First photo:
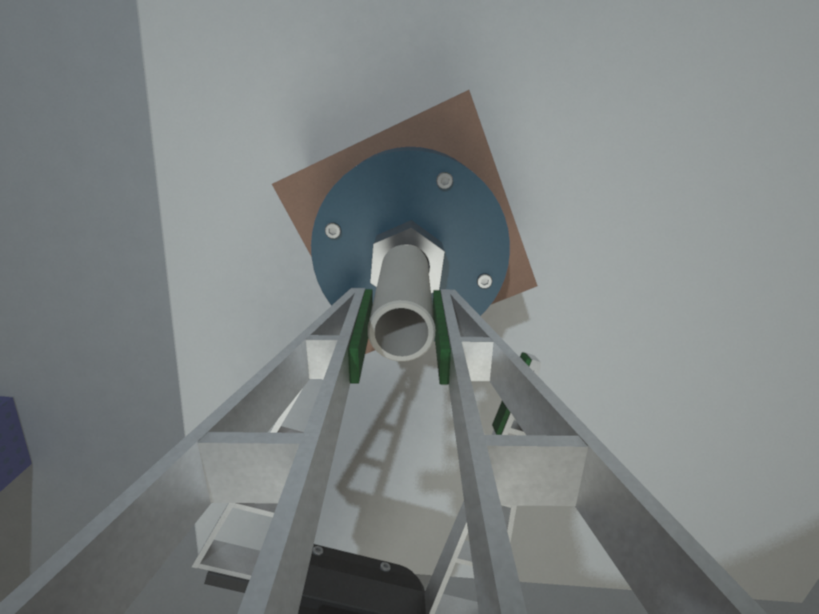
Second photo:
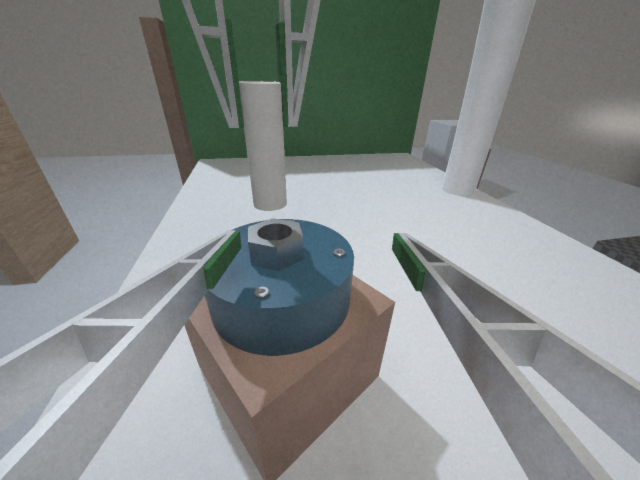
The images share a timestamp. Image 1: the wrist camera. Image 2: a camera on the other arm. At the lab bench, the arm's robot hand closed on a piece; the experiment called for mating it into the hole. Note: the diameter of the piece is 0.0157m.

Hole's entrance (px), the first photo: (406, 267)
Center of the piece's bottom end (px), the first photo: (404, 267)
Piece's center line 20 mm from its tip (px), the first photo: (403, 288)
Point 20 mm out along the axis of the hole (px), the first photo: (406, 285)
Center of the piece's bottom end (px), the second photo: (270, 203)
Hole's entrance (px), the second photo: (274, 231)
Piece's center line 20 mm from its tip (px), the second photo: (266, 161)
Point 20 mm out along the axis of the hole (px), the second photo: (271, 193)
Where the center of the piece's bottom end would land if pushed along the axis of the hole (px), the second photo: (272, 227)
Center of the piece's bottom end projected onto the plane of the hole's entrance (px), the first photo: (405, 256)
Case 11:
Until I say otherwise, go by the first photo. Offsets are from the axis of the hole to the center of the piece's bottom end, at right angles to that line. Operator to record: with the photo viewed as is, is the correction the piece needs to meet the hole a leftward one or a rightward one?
Rightward
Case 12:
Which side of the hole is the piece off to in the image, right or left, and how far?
Left, 0.7 mm
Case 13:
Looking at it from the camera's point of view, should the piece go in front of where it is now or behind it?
behind
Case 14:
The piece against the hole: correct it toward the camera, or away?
away
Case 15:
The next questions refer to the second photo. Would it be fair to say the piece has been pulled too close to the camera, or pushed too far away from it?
pushed
